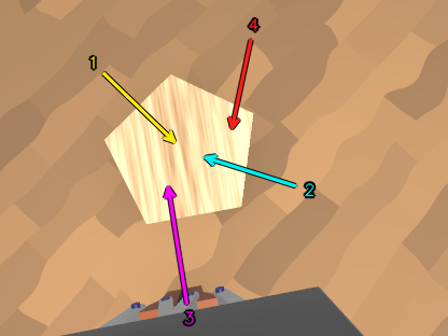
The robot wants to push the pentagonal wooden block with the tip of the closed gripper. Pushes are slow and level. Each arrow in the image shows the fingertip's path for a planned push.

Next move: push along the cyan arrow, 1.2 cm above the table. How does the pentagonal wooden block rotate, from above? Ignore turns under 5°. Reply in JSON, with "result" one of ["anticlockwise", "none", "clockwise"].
{"result": "none"}
